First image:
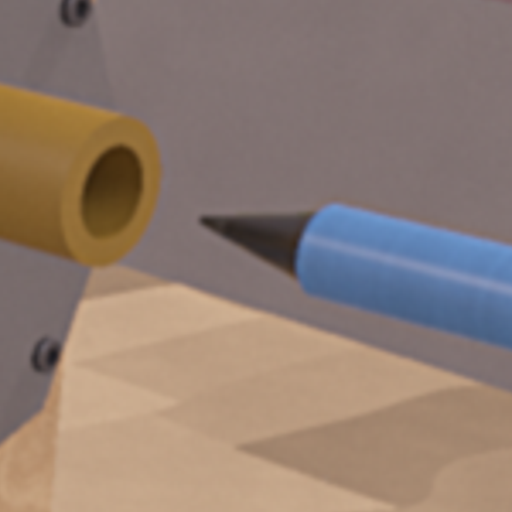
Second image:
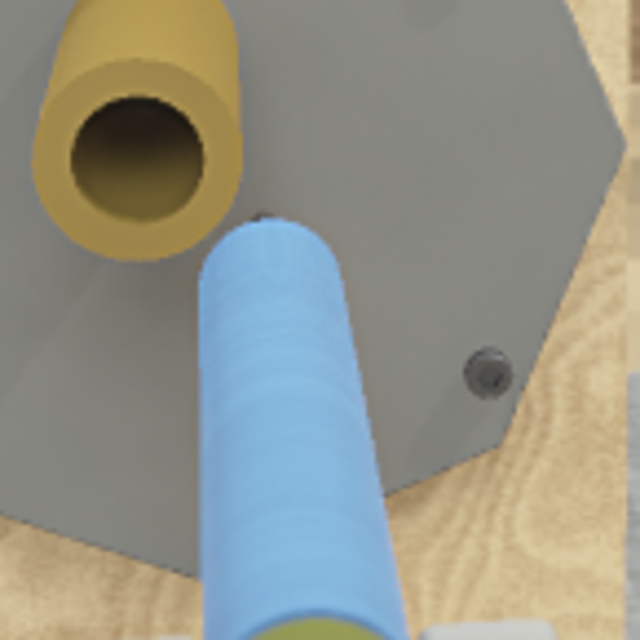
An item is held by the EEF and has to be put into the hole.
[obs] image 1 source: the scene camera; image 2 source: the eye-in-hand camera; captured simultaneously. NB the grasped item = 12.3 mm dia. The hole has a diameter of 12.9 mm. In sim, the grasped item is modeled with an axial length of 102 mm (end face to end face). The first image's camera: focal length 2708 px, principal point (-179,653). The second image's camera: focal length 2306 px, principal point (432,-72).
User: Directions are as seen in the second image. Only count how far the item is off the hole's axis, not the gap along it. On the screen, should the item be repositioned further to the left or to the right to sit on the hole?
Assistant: It should be repositioned further to the left.

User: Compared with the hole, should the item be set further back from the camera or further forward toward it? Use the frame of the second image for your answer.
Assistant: Further forward

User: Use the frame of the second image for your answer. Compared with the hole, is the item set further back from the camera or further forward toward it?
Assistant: Further back

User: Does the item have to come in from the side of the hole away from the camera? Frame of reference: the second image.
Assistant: Yes
